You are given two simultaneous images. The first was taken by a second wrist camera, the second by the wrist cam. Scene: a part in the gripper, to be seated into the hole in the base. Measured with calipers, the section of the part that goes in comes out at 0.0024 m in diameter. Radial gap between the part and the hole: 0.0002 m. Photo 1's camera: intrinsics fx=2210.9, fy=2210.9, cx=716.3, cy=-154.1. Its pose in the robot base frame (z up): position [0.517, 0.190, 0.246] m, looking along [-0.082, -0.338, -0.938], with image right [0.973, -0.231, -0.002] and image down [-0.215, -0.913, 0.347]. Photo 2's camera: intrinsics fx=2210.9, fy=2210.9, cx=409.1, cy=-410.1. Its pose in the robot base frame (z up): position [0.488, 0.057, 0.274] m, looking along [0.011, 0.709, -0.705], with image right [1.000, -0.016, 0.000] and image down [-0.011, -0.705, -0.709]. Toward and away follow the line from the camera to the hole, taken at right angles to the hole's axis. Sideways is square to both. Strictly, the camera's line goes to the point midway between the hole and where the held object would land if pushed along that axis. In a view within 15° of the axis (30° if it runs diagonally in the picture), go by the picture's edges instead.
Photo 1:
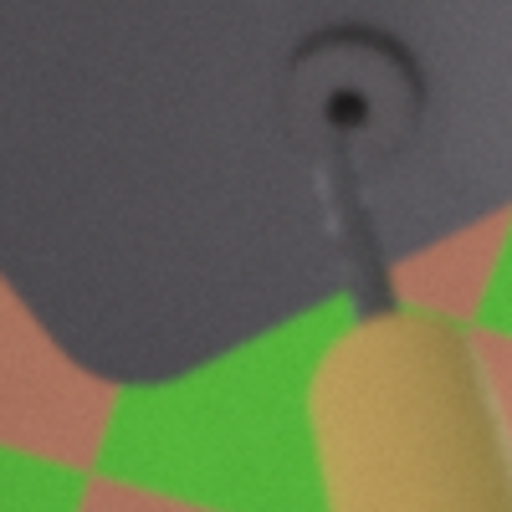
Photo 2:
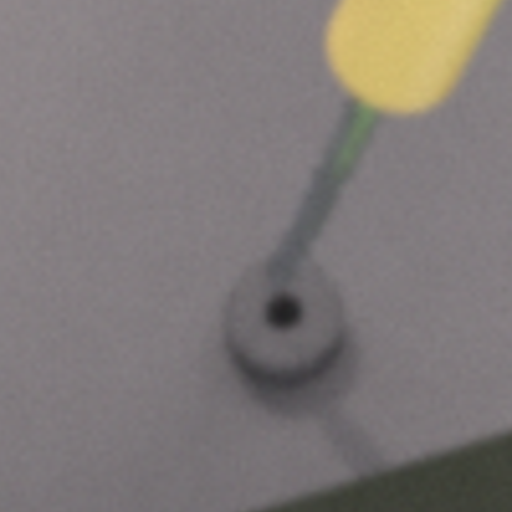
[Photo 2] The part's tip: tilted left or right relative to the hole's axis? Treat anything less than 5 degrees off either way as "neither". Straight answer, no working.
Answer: left

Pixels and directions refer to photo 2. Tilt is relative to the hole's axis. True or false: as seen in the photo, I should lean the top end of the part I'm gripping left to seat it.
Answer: True
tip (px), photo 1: (327, 133)
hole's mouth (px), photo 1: (347, 109)
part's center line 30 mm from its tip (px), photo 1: (395, 377)
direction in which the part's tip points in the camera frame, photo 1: [-0.27, -0.27, 0.92]
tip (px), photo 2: (271, 292)
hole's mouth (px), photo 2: (283, 310)
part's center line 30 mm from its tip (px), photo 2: (386, 65)
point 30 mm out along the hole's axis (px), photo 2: (264, 80)
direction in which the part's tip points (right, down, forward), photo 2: [-0.28, 0.69, 0.67]
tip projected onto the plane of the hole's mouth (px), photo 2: (272, 311)
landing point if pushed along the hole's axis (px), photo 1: (334, 112)

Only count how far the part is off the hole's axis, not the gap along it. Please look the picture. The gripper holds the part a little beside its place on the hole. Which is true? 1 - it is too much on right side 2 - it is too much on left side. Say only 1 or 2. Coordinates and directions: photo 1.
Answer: 2
